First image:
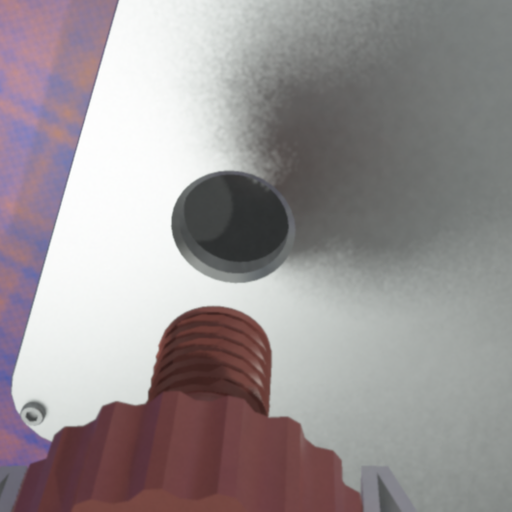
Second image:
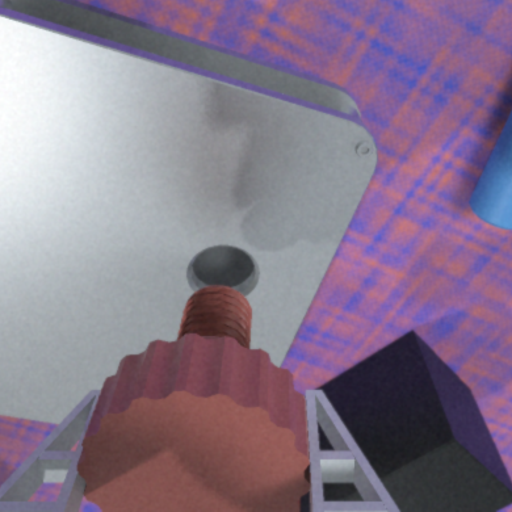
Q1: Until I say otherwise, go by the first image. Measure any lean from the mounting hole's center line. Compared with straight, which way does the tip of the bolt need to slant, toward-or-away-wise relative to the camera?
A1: Away from the camera
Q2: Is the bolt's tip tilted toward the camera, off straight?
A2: Yes.
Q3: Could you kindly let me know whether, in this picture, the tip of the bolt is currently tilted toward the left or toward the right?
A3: The tip is tilted toward the left.
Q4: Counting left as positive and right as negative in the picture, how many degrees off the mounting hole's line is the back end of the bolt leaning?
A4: -5°
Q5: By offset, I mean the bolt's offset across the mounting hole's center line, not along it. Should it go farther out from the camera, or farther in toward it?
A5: Farther in toward the camera, 6.7 mm.
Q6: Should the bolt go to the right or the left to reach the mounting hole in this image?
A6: The left
